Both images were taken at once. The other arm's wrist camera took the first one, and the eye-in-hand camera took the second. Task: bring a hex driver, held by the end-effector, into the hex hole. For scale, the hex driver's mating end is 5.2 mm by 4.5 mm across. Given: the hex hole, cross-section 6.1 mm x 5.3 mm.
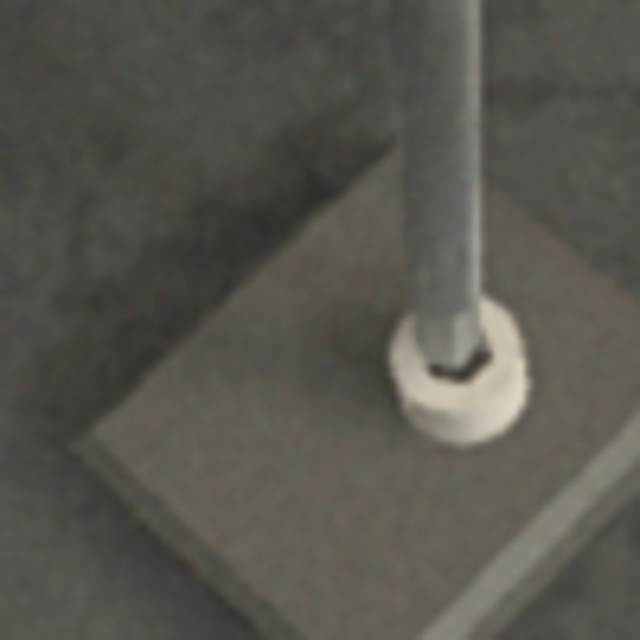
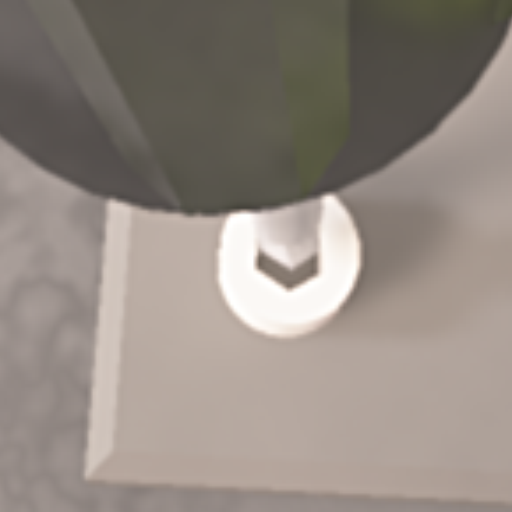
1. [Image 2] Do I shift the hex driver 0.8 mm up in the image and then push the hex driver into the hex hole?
Not yet. That move goes the wrong way. Tilt the hex driver's top 6° right, pivoting on its bottom. Shift the hex driver 0.8 mm down in the image. Then push it straight in.
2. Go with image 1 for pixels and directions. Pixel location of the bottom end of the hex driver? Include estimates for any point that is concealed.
(446, 341)
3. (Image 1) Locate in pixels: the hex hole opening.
(455, 351)
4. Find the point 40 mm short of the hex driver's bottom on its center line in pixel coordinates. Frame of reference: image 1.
(435, 68)
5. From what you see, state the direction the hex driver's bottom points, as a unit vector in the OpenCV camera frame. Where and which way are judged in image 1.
[-0.09, 0.32, 0.94]
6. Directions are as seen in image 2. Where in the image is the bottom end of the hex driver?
(291, 231)
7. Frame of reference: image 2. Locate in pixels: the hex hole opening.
(290, 250)
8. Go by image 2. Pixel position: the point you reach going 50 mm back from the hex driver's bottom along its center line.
(251, 44)
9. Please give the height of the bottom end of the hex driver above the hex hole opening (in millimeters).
3.2 mm
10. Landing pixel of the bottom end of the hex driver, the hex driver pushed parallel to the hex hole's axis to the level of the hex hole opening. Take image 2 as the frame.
(288, 240)
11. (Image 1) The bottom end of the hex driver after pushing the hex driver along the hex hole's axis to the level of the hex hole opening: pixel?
(450, 359)
